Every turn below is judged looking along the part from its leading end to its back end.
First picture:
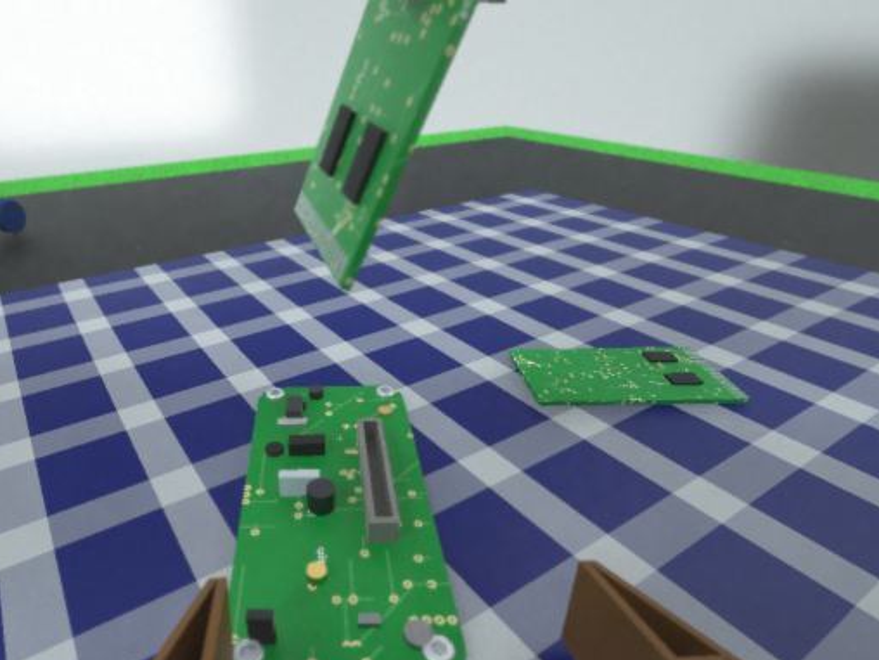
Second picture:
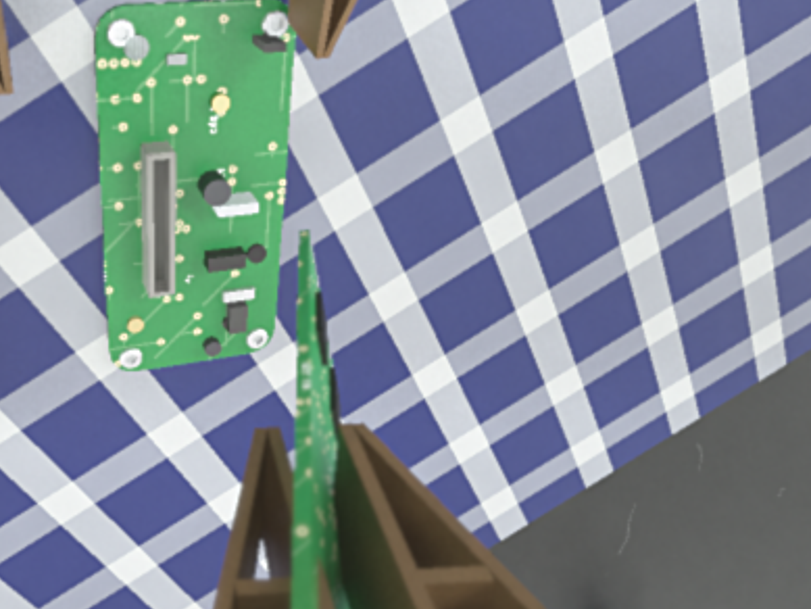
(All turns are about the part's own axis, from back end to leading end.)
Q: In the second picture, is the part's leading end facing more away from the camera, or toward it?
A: Away
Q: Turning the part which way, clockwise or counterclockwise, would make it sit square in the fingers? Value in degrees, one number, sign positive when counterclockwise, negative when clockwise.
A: 13
